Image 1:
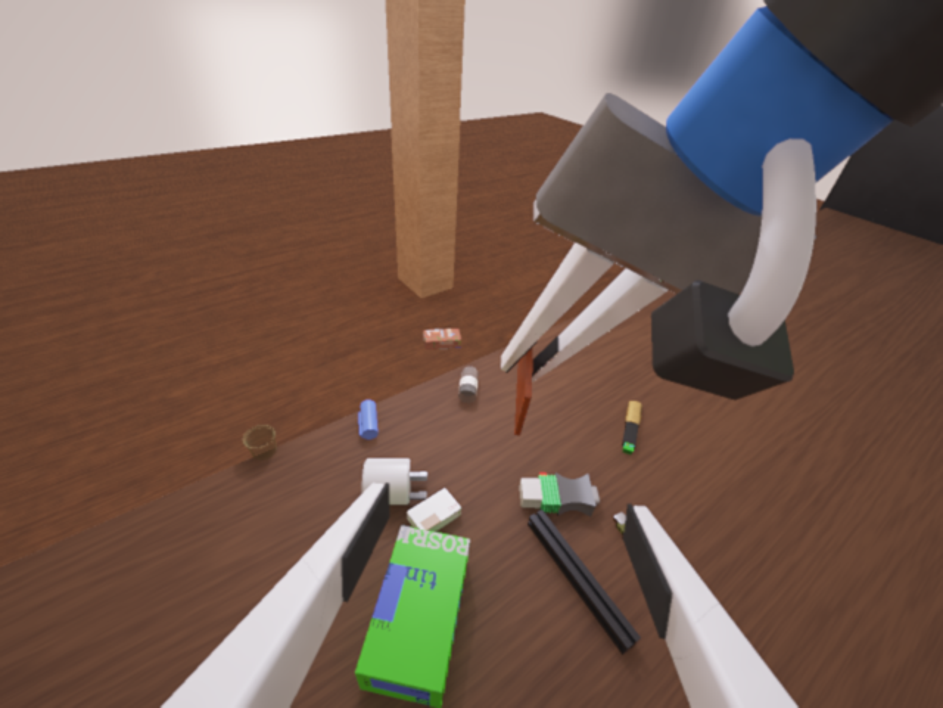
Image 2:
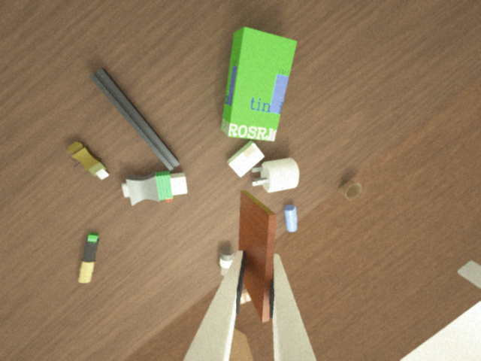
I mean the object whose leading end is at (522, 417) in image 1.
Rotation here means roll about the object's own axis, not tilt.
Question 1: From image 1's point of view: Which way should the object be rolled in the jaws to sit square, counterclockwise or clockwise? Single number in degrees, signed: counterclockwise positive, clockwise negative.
-23
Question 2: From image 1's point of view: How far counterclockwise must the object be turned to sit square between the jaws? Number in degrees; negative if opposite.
-23
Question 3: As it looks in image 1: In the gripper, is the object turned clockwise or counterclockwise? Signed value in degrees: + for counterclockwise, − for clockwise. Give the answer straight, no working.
+23
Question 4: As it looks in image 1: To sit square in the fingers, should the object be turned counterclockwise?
No
